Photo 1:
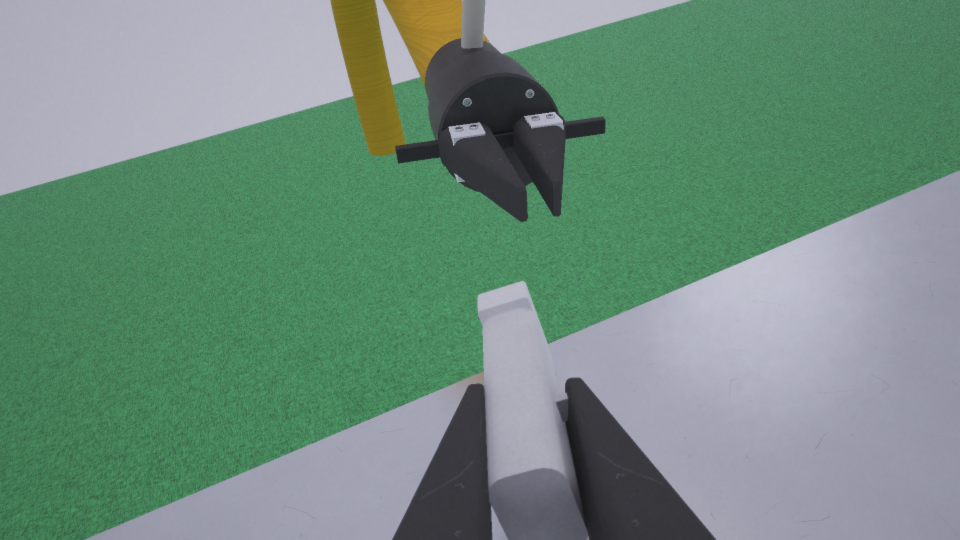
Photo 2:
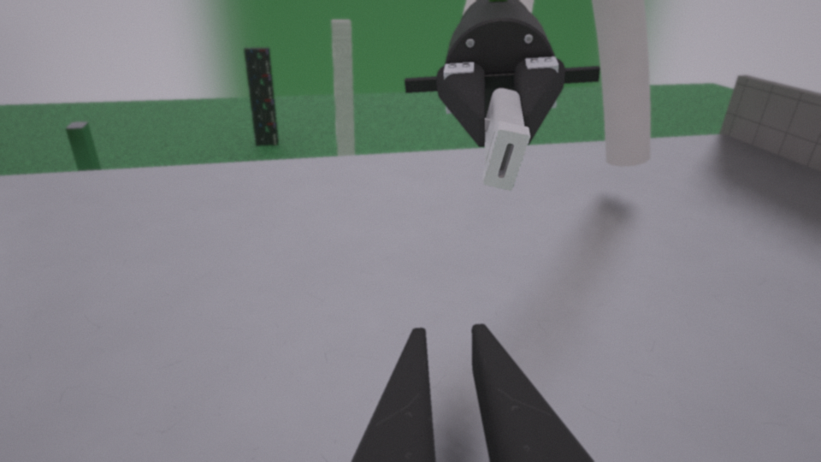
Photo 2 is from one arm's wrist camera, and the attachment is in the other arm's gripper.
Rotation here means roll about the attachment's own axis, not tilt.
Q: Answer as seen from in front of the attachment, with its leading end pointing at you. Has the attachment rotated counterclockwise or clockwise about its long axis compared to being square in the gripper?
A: clockwise
